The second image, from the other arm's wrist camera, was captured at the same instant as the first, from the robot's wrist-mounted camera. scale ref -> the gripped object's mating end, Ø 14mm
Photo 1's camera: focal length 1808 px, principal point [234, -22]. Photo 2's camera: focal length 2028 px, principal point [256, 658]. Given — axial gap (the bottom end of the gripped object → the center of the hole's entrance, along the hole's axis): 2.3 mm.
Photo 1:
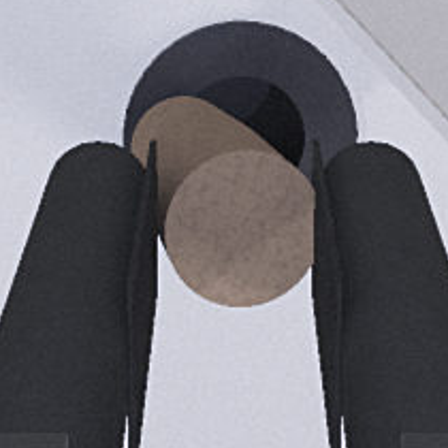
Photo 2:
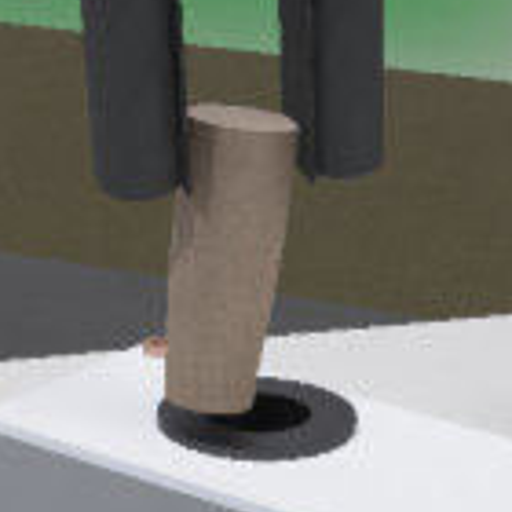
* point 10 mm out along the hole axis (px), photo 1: [249, 161]
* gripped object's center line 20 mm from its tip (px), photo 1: [213, 188]
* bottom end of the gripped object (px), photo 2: [207, 398]
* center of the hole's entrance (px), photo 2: [257, 411]
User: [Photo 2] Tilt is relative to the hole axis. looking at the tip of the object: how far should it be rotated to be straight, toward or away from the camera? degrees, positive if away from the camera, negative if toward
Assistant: +3°
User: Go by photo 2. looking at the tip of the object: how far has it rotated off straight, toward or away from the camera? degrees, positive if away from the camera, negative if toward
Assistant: -3°
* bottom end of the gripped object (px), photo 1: [182, 147]
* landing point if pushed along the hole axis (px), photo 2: [207, 415]
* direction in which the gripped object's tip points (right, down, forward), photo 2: [-0.13, 0.90, 0.42]
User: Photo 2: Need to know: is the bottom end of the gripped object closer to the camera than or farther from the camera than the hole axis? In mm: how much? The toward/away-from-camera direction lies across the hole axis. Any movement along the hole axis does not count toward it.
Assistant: 1.7 mm closer
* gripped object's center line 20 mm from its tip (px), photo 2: [226, 248]
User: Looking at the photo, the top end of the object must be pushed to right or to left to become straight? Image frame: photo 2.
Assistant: left
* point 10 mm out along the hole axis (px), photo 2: [259, 339]
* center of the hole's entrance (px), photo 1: [241, 139]
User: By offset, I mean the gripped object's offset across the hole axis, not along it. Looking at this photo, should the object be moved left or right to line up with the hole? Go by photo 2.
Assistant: It should be moved right.
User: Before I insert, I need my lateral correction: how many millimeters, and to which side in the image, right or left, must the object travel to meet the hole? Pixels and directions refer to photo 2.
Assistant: 6.5 mm, right
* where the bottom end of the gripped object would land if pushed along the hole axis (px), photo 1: [181, 142]
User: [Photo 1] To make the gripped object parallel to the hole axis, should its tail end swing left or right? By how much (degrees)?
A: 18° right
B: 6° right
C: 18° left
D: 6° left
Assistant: D
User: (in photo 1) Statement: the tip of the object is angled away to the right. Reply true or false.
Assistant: false
